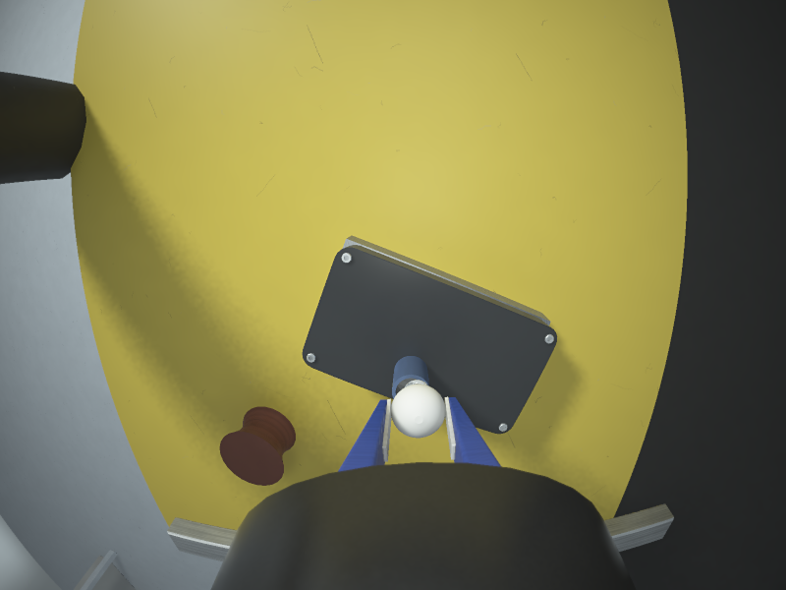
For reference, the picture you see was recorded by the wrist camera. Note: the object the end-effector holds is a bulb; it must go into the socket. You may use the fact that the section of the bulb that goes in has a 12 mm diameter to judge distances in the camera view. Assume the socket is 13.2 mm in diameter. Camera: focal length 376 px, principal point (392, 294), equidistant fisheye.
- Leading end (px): (416, 392)

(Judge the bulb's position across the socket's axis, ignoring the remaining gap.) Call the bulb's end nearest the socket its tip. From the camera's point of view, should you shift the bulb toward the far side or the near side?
The far side

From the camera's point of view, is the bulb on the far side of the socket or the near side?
The near side
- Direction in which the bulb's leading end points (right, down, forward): [0.04, -0.01, 1.00]
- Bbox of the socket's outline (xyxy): [395, 378, 426, 405]
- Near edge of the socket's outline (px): (410, 378)

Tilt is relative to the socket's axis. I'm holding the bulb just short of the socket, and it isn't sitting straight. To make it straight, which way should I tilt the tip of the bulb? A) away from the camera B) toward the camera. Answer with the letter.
B

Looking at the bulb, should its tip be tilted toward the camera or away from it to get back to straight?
toward
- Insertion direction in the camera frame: [0.04, -0.19, 0.98]
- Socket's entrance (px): (410, 392)
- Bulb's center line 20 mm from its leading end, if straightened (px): (417, 416)

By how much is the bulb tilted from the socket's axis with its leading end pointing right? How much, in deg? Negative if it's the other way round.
-0.4
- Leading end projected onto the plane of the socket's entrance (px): (416, 387)
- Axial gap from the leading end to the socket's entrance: 5.0 mm
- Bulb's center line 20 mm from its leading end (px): (417, 407)
